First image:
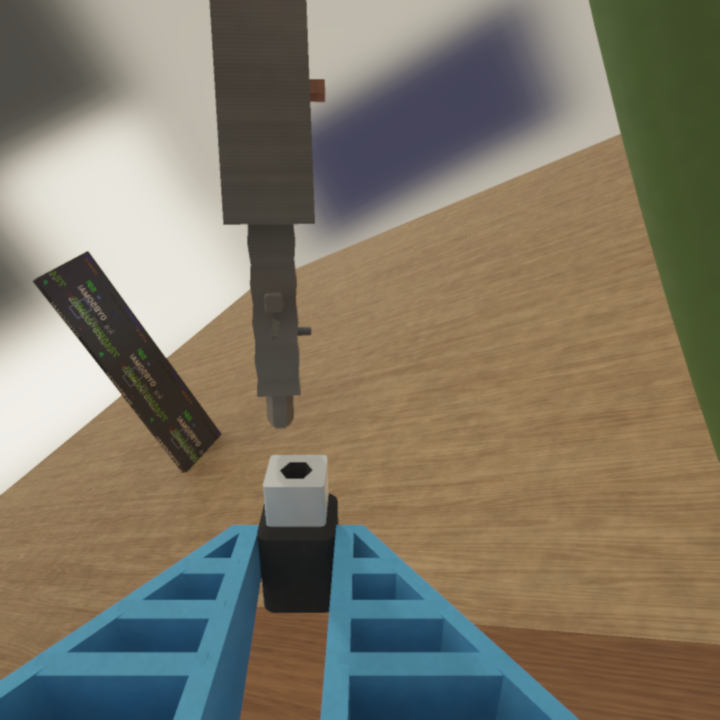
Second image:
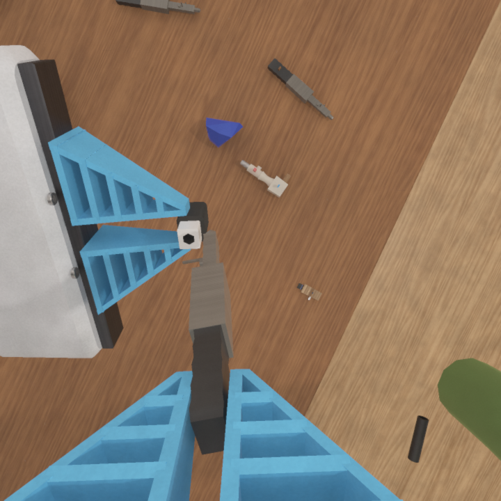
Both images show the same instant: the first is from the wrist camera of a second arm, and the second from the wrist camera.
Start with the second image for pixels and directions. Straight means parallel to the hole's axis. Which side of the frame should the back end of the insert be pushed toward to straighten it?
Left

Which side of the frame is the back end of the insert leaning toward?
Right

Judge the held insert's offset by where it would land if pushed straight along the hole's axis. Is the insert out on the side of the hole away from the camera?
No

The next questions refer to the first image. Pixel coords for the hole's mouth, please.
[296, 470]

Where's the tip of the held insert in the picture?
[281, 424]

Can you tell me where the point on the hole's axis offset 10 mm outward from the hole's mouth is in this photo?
[292, 412]

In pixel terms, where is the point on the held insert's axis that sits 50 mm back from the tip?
[264, 90]

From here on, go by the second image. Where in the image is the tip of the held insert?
[211, 233]

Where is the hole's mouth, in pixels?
[188, 239]

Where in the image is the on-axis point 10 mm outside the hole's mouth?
[185, 251]

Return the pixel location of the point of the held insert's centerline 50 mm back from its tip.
[211, 317]

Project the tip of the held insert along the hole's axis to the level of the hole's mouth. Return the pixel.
[211, 230]

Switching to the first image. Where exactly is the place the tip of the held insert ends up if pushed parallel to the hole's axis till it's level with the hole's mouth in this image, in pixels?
[281, 437]
